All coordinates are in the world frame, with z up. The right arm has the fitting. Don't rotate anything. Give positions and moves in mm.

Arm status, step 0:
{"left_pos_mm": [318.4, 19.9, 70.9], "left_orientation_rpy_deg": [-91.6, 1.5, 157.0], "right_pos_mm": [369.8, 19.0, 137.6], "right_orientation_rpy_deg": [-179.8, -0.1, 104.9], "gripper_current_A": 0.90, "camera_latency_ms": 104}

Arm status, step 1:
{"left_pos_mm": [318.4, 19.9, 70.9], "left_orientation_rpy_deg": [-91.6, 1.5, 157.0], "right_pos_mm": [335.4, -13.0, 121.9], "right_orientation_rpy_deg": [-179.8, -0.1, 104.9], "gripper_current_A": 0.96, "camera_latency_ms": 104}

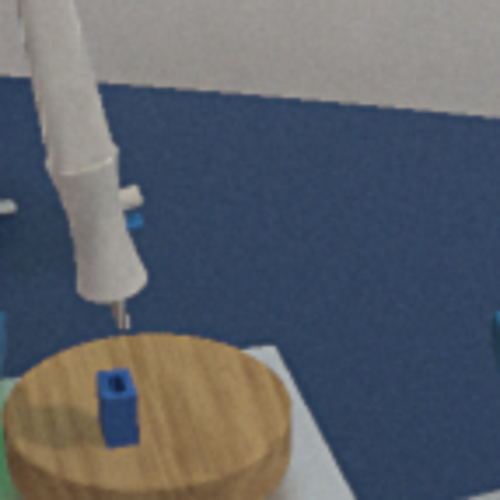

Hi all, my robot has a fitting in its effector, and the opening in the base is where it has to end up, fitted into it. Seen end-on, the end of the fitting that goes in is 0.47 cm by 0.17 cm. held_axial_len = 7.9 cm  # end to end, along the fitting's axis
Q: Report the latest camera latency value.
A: 104 ms
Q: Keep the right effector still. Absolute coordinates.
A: [335.4, -13.0, 121.9]
